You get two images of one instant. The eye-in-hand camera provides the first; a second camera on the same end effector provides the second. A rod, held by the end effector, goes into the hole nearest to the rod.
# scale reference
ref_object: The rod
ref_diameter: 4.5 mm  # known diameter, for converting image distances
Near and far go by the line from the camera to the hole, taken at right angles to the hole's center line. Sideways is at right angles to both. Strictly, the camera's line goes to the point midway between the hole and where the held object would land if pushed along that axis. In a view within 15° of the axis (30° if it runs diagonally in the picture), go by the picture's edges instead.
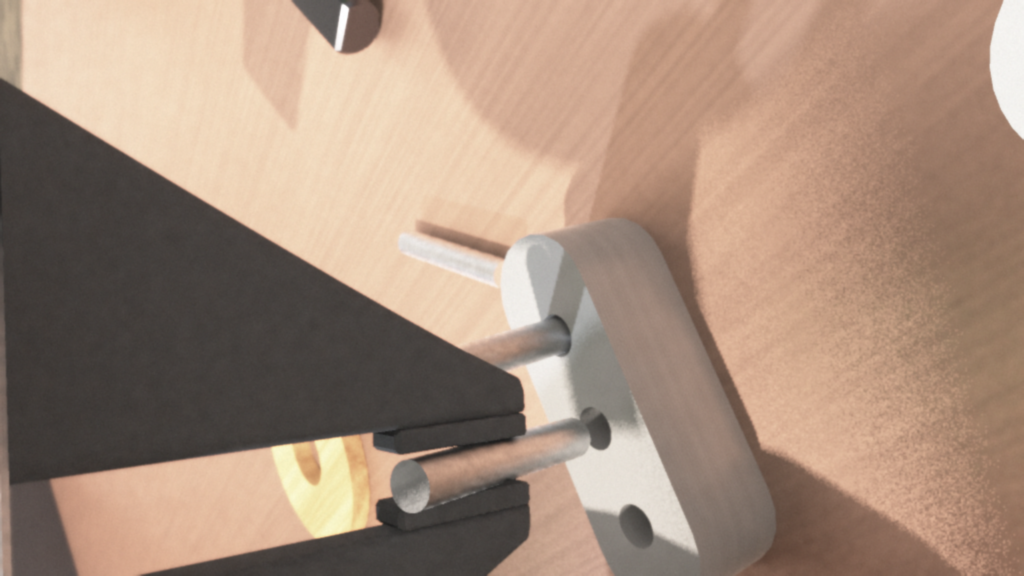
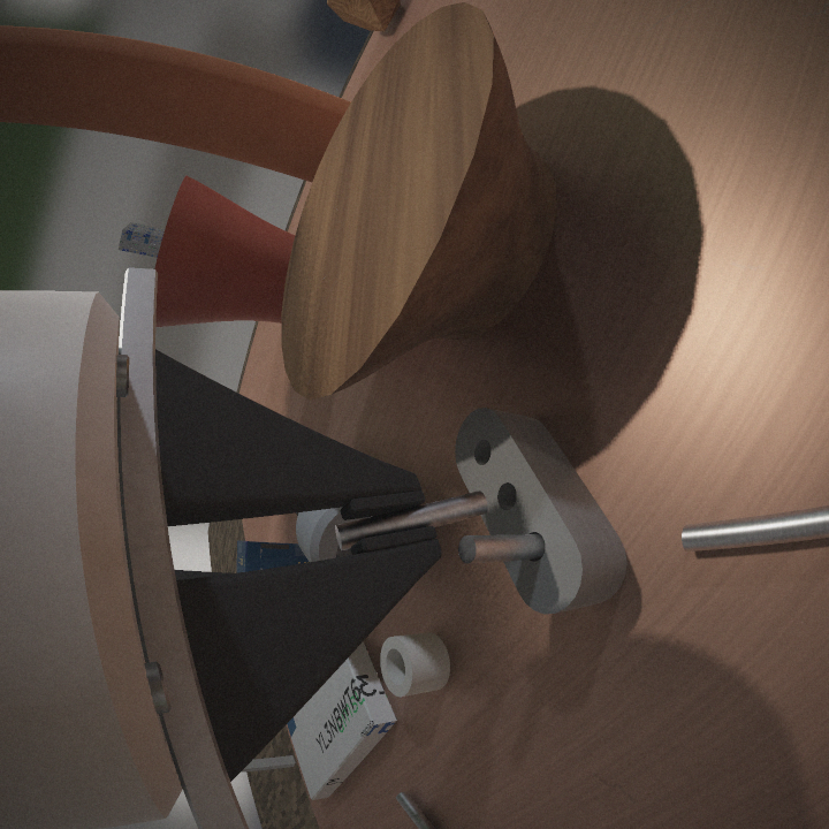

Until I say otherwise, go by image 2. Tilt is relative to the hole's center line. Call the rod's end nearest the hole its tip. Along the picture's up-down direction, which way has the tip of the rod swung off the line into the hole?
Upward
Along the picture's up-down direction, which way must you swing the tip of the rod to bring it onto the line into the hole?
Downward
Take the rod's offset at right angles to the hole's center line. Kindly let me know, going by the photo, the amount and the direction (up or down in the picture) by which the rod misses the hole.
Down, 1.3 mm
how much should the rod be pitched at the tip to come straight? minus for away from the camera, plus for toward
-13°
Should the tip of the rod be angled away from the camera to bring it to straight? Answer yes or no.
yes
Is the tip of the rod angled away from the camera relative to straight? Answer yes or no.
no
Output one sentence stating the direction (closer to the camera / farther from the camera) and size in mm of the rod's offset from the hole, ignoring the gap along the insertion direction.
The rod is 1.4 mm farther from the camera.
